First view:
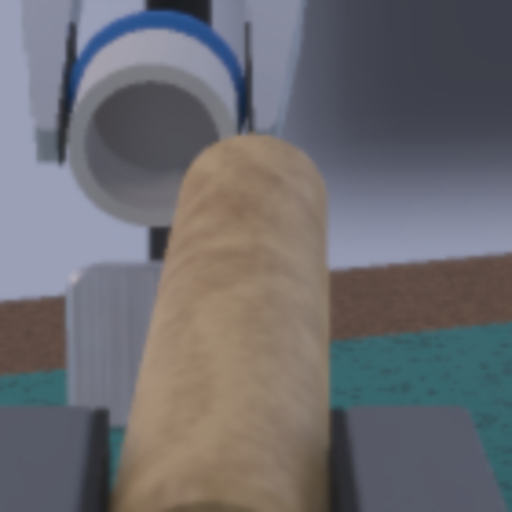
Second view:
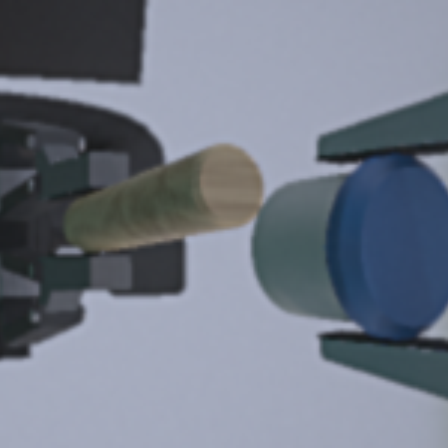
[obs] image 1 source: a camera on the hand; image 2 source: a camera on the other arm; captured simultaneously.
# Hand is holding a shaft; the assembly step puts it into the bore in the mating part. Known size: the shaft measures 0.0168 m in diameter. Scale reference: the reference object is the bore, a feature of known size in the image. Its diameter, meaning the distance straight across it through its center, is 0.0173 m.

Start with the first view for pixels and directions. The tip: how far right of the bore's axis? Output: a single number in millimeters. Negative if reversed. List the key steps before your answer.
Tip at (253, 201), bore at (152, 147)
Gap along the axis ≈ 24.4 mm
Pushed straight in, it lands at (250, 136)
Its miss has a component of 97.5 px right
Scale that way ≈ 7.9 px/mm
Offset = 97.5 / 7.9 = 12.3 mm
So: +12.3
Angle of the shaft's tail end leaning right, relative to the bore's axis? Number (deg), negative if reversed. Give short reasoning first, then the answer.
Tip at (253, 201)
50 mm back along its center line: (232, 397)
If it were straight, that would be at (264, 395)
The difference has a component of 31.4 px left
At about 11.5 px/mm, that's 31.4 / 11.5 = 2.7 mm
Its tail end leans asin(2.7 / 50) = 3° that way, so its tip points right
So: -3
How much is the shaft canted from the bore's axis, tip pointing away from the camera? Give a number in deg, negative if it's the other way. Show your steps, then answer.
Tip at (253, 201)
50 mm back along its center line: (232, 397)
If it were straight, that would be at (264, 395)
The difference has a component of 3.9 px away from the camera
At about 10.36 px/mm, that's 3.9 / 10.36 = 0.4 mm
Its tail end leans asin(0.4 / 50) = 0° that way
So: 0
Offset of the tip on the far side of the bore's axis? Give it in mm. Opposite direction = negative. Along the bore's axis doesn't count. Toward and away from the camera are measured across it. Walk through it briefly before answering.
The first view: tip at (253, 201), bore at (152, 147)
The second view: tip at (232, 184), bore at (307, 248)
Let g be the gap along the axis, d the offset away from the first view's camera, and s the offset to the right in the first view
s ≈ 12.4 mm
In the first view it looks 4.7 mm out along the axis: 0.31 g + 0.95 d - 0.09 s = 4.7
In the second view it looks 14.0 mm out along the axis: 0.62 g + 0.78 d + 0.02 s = 14.0
Solving: g = 24.6 mm, d = -1.9 mm
So: -1.9
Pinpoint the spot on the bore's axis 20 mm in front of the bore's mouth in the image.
(146, 200)
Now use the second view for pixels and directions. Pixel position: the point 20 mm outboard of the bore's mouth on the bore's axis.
(240, 249)
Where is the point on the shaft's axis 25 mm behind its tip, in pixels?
(173, 201)
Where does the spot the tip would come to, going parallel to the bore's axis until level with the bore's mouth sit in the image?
(311, 170)
